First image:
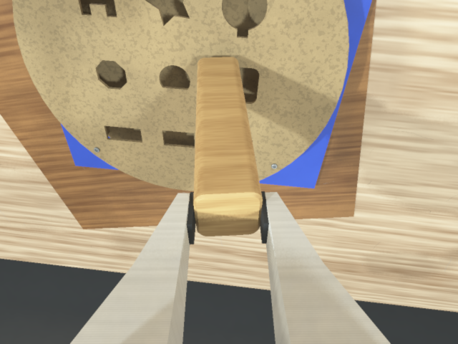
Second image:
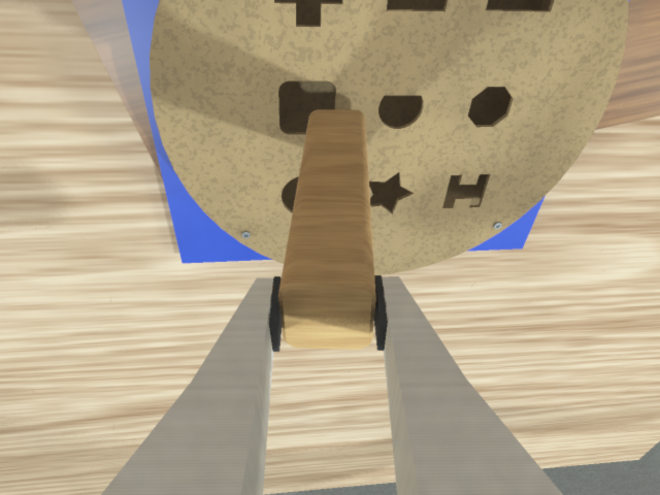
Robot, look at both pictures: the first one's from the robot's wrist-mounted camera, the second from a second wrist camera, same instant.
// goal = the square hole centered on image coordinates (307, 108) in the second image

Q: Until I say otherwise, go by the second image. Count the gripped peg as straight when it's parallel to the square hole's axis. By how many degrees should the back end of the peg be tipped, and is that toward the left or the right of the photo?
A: 8°, toward the right.

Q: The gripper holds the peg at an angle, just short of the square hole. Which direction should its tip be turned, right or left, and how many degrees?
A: Left, 8 degrees

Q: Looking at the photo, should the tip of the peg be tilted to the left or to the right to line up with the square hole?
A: To the left.

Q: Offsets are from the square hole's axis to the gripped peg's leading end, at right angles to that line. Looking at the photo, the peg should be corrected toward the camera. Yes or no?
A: Yes

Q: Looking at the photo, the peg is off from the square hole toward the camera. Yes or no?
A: No

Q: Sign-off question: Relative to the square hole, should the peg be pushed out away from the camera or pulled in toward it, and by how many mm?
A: In toward the camera, 13 mm

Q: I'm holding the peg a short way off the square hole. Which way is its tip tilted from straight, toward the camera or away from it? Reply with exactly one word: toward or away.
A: away

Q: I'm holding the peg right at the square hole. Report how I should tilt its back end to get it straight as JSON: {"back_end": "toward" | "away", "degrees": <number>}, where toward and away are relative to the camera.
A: {"back_end": "away", "degrees": 4}

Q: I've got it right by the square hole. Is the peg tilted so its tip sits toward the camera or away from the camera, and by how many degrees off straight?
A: Tip away from the camera, 4°

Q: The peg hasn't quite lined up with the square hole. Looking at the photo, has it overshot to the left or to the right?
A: It has overshot to the right.

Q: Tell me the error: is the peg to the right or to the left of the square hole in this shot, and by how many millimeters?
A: To the right, 12 millimeters

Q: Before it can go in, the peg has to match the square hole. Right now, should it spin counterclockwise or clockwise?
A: clockwise

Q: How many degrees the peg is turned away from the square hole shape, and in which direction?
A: 3° counterclockwise
